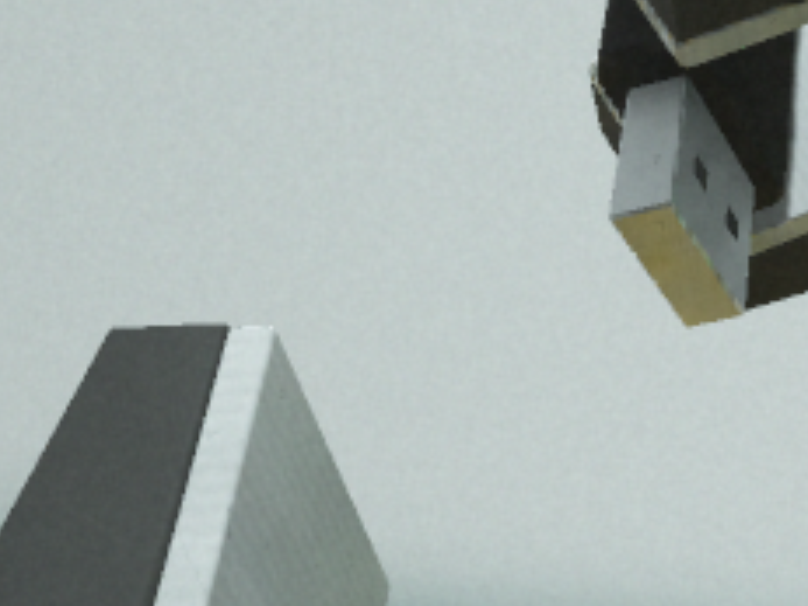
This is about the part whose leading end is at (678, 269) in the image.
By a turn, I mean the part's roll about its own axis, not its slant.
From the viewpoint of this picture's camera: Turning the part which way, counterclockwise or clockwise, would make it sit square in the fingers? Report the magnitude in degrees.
Clockwise, 18 degrees
